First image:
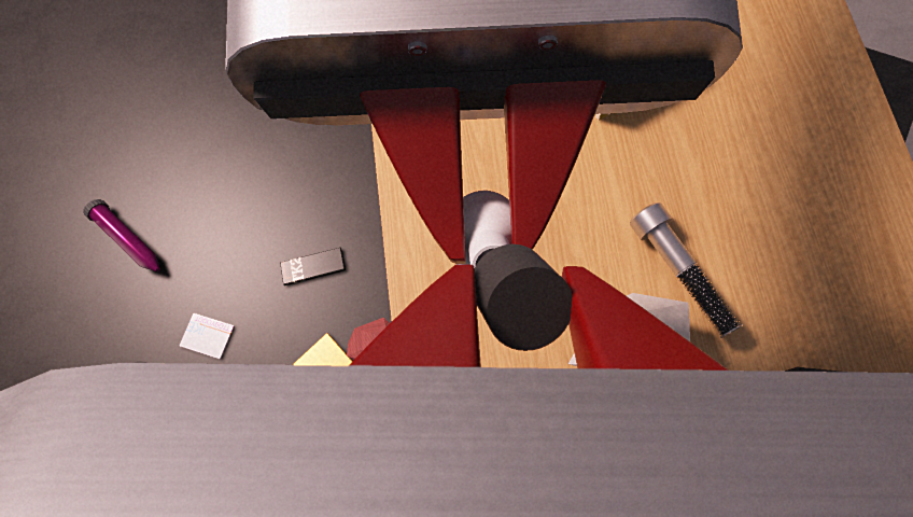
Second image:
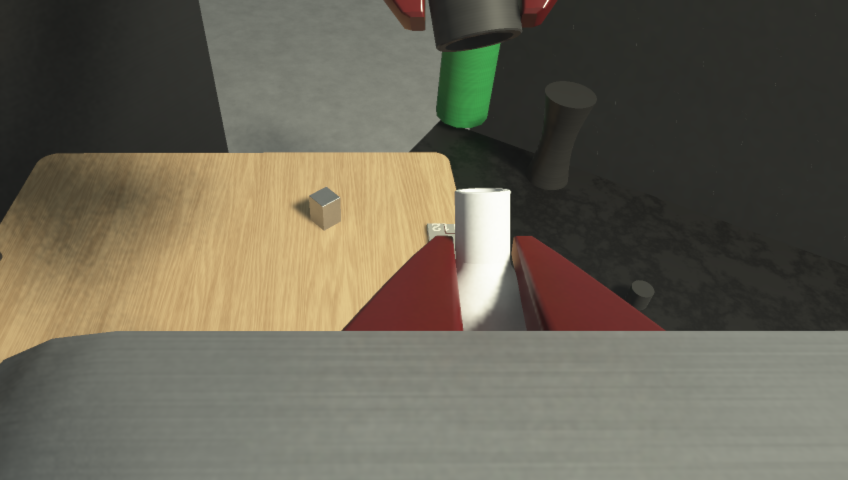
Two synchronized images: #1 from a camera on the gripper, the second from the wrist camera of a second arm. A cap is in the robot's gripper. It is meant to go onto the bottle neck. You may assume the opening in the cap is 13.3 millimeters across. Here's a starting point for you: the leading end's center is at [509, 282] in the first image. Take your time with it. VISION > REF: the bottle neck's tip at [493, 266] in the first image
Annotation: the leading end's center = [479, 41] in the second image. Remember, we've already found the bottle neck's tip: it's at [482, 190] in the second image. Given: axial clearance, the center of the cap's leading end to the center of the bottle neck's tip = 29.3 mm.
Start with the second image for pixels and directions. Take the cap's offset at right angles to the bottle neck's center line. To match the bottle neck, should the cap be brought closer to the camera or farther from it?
Farther
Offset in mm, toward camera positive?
5.9 mm
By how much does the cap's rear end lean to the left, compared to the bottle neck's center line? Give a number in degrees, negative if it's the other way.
+8.9
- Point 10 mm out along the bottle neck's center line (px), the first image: [496, 278]
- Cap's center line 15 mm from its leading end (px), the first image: [529, 308]
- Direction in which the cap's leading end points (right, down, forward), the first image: [-0.17, -0.29, 0.94]
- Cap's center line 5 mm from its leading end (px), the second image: [475, 15]
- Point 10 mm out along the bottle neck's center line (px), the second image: [482, 142]
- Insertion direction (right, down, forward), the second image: [0.02, 0.99, 0.16]
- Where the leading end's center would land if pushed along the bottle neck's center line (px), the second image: [479, 192]
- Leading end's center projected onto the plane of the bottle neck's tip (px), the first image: [497, 244]
